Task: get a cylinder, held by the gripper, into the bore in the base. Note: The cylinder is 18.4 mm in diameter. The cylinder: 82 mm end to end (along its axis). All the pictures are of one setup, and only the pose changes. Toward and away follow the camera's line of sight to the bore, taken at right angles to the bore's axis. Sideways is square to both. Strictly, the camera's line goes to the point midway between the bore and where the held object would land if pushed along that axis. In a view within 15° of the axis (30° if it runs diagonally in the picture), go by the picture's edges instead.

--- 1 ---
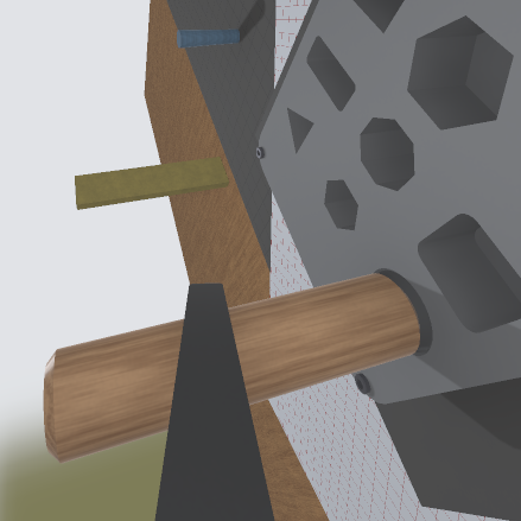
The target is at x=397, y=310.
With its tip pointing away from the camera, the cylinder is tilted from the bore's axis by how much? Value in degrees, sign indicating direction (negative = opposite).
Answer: 0
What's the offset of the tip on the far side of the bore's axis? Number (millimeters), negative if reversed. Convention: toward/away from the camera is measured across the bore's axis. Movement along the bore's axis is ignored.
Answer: 0.0
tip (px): x=395, y=310
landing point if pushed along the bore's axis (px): x=397, y=310
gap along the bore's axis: 0.8 mm

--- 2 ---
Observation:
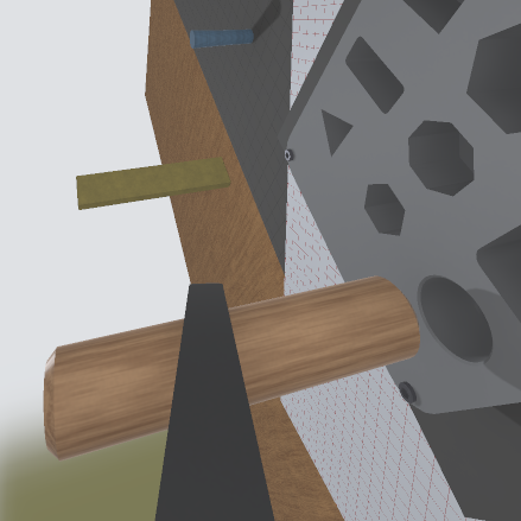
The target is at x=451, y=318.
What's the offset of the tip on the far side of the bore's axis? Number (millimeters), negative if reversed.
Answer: 3.7
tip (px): x=395, y=313
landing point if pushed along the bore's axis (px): x=431, y=303
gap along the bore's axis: 11.2 mm

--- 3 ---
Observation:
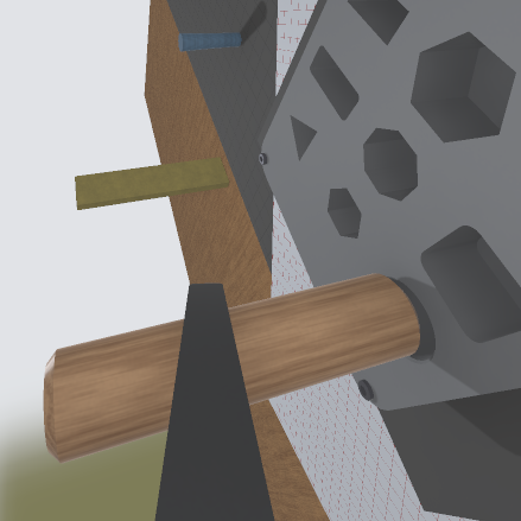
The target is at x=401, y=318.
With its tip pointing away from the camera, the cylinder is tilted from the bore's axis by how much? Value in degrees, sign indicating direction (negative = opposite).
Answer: 0
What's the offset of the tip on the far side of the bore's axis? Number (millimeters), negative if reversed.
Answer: -2.4
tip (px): x=395, y=310
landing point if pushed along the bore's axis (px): x=402, y=308
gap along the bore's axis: 2.3 mm

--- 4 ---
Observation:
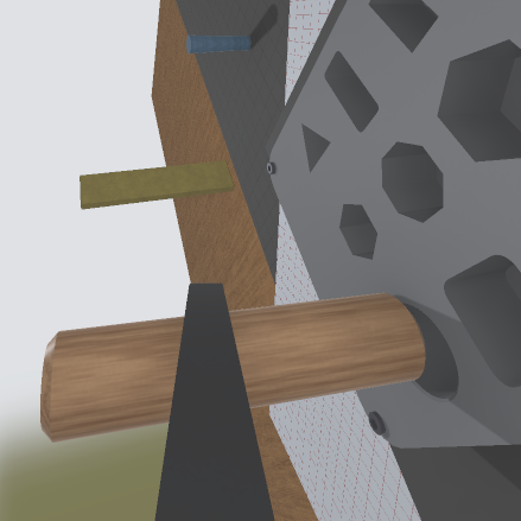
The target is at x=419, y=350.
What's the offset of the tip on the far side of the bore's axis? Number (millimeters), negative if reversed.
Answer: 2.6
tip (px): x=401, y=333
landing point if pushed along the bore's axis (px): x=403, y=332
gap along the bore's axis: 0.6 mm

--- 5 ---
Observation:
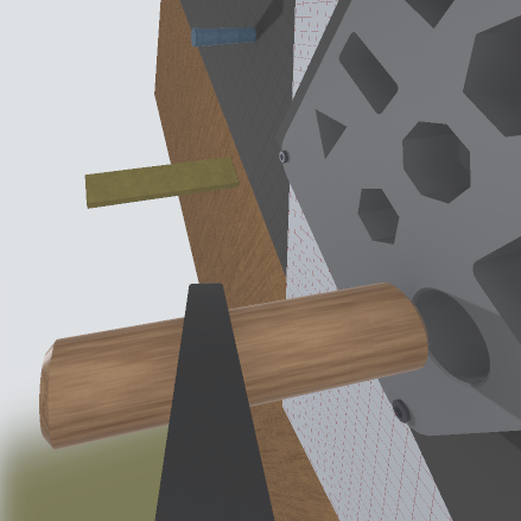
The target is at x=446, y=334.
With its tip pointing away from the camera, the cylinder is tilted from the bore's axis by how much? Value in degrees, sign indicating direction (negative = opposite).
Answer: -2
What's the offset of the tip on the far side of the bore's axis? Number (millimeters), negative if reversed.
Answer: 5.0
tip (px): x=404, y=322
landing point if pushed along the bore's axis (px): x=422, y=318
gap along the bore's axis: 5.1 mm

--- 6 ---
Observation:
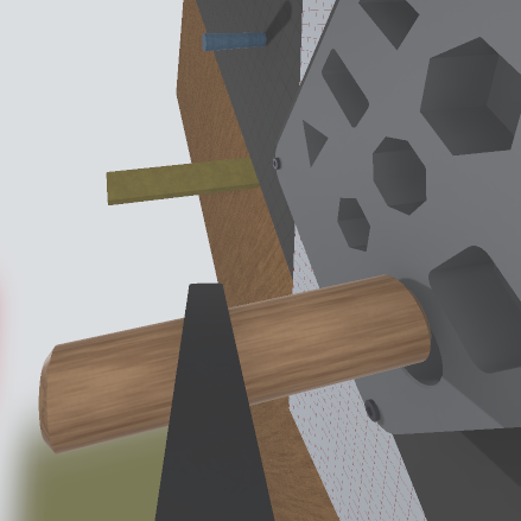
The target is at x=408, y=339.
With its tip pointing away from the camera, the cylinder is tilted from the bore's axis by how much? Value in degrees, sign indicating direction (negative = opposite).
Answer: -3
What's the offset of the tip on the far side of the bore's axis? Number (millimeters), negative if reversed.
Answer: -4.6
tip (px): x=407, y=314
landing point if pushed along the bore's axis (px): x=409, y=314
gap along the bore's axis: 0.6 mm

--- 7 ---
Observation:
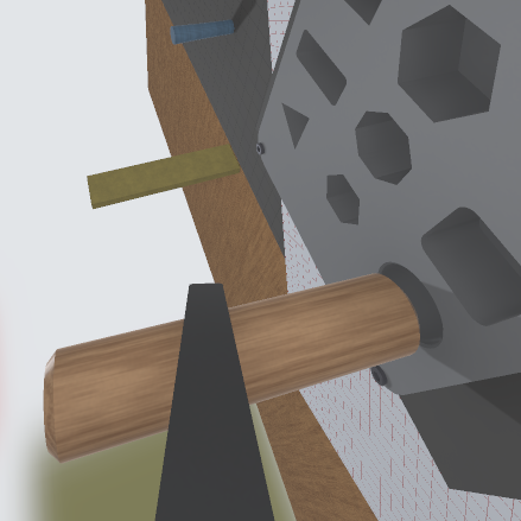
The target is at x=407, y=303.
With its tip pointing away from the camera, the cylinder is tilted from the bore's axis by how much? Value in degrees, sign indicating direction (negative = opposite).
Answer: 4
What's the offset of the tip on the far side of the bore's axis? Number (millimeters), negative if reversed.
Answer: 2.3
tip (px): x=395, y=310
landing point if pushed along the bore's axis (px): x=403, y=307
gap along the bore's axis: 2.5 mm

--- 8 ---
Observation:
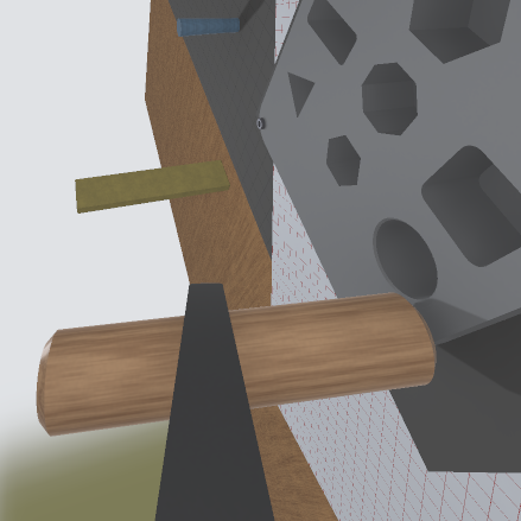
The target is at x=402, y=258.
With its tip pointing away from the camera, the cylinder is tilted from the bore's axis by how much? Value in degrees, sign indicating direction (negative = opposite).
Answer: -6
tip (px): x=413, y=335
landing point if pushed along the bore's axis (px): x=426, y=331
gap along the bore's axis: 3.7 mm
